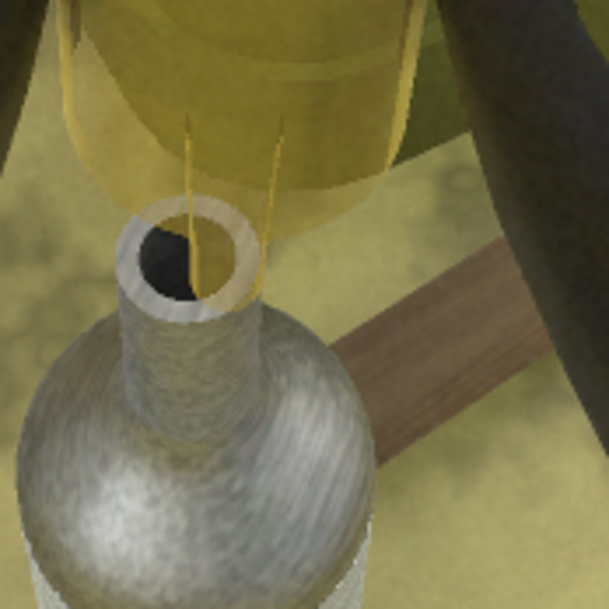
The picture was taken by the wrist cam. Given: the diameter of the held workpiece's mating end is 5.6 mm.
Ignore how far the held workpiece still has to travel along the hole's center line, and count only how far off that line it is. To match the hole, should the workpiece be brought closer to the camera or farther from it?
Farther
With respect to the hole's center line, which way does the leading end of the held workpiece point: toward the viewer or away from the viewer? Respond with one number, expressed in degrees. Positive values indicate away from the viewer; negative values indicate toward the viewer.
0
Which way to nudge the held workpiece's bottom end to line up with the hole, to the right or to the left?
left
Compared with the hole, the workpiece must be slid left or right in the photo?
Left
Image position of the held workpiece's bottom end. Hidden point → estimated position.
[226, 280]
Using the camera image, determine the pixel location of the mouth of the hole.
[187, 256]
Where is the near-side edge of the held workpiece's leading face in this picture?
[227, 312]
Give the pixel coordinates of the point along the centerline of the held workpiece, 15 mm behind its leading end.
[233, 147]
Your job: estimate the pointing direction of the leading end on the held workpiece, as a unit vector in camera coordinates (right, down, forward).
[-0.04, 0.68, 0.73]
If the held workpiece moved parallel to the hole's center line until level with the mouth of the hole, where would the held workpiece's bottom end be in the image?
[227, 374]
